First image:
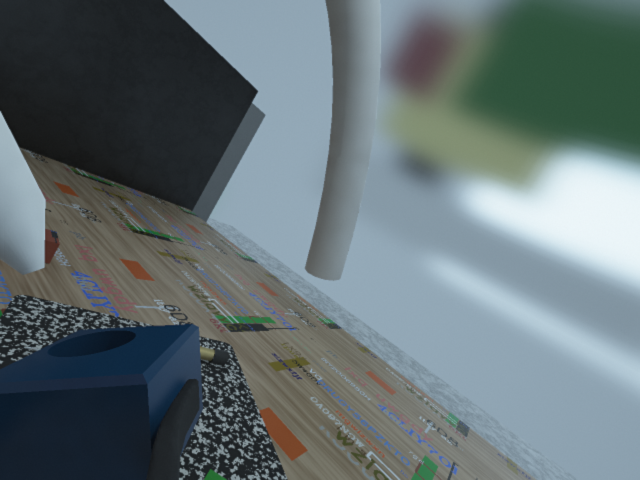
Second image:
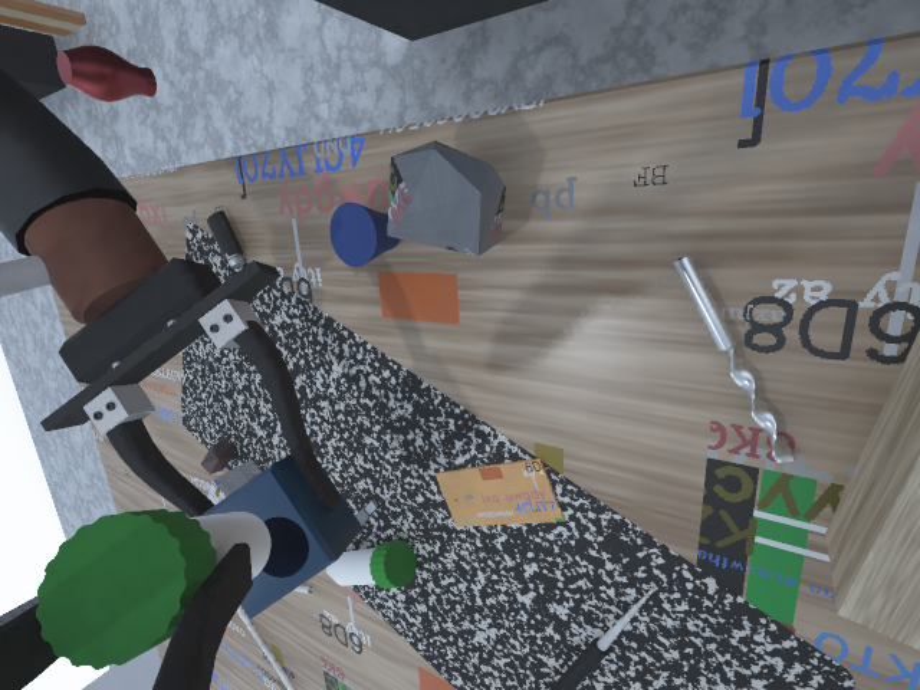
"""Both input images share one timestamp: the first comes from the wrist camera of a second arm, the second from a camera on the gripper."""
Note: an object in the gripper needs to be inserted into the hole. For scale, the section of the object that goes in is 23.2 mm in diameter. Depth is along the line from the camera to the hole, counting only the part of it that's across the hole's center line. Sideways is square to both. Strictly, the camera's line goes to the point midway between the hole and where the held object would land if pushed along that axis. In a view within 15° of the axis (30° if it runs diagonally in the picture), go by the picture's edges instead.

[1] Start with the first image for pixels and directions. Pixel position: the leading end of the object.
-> [33, 271]

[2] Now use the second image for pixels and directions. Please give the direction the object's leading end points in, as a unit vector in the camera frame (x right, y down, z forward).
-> [-0.06, 0.29, 0.96]

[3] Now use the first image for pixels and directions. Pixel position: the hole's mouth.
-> [94, 342]

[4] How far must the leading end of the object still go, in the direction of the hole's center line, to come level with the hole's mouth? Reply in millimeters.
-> 27.8 mm

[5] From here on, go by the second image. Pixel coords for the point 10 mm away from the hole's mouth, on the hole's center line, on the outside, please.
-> [268, 557]

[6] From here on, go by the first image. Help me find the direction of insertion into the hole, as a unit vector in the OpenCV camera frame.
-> [0.03, 1.00, 0.05]

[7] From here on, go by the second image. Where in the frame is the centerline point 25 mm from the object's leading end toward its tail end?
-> [230, 550]

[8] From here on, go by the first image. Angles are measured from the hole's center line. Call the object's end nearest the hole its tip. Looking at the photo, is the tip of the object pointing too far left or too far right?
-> It's pointing too far right.

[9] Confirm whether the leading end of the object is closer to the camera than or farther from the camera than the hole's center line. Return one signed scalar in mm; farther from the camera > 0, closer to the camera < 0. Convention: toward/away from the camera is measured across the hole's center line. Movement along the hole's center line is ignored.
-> -0.6

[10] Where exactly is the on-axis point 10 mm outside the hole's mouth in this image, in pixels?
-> [92, 315]

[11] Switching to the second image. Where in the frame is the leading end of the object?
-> [257, 541]

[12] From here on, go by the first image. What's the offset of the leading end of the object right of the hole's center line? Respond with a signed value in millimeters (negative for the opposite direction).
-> -15.1

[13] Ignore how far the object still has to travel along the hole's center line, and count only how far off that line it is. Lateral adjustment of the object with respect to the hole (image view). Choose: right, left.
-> Right

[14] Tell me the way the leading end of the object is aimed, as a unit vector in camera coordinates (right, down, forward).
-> [0.30, 0.93, 0.22]

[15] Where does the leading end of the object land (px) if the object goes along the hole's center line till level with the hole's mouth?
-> [39, 353]

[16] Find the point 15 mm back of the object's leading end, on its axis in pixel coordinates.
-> [10, 228]

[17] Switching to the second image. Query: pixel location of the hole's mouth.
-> [279, 547]

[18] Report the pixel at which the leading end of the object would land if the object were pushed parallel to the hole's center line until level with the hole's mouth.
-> [290, 514]

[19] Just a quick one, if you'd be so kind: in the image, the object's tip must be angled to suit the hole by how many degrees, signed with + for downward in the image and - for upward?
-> -7°

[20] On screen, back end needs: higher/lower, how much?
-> Lower, 7°
